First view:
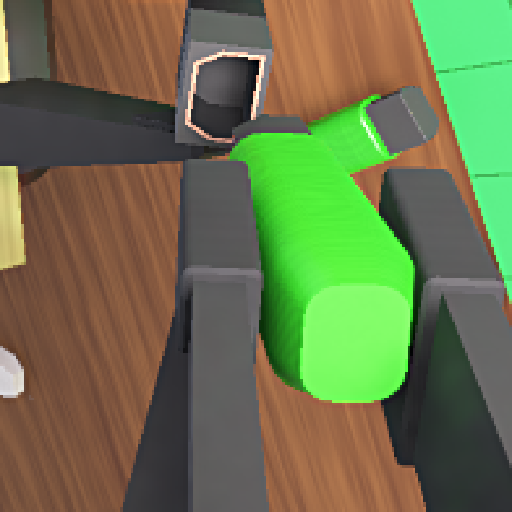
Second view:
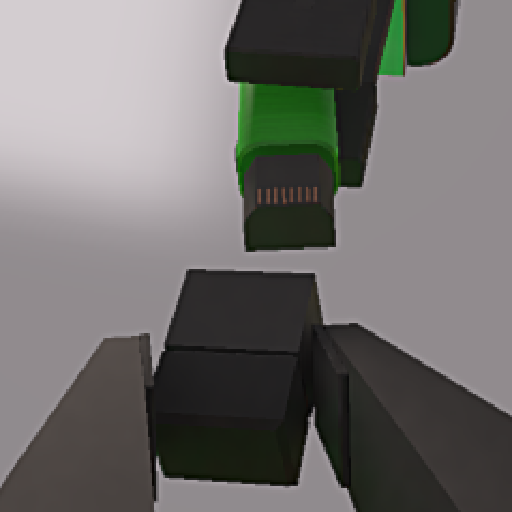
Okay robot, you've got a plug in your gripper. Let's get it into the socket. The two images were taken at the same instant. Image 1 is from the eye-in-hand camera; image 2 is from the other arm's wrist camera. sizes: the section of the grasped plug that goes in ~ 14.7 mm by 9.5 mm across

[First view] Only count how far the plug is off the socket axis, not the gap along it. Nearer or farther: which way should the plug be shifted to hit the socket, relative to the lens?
Nearer

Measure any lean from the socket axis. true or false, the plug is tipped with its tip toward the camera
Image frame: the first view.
false

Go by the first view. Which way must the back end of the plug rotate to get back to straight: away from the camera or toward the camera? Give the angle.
Away from the camera, 10.3°

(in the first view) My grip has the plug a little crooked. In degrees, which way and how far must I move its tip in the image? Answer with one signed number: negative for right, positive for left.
-5.9°

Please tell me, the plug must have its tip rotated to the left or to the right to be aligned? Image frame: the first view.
To the right.

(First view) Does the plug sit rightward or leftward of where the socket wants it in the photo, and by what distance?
Rightward, 4.8 mm

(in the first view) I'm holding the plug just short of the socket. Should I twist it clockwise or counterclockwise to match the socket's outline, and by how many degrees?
Clockwise, 4.9 degrees.
